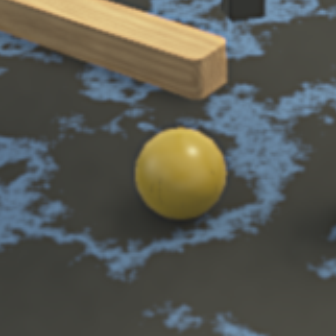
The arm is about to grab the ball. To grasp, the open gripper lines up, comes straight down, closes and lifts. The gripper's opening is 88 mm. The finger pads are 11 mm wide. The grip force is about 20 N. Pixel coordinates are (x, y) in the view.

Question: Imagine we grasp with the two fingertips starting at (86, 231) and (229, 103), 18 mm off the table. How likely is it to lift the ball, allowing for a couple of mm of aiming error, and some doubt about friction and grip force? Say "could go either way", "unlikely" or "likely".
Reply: could go either way
